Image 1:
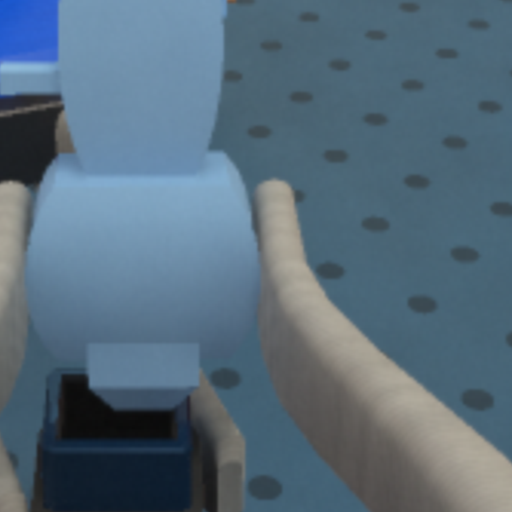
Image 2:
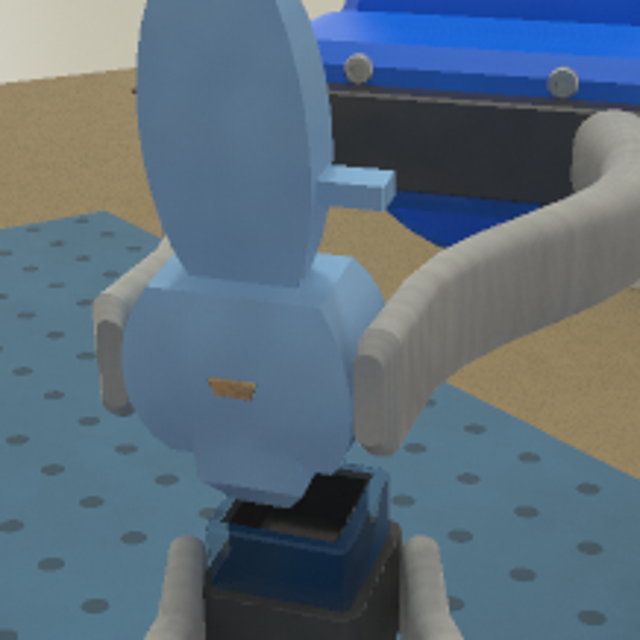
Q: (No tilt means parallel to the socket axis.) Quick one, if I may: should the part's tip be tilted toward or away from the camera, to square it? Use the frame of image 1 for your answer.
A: Away
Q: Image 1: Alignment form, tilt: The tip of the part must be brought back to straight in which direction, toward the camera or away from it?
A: The tip must be brought back 3° away from the camera.
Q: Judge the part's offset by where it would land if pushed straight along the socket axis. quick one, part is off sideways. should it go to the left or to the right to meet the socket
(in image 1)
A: to the left
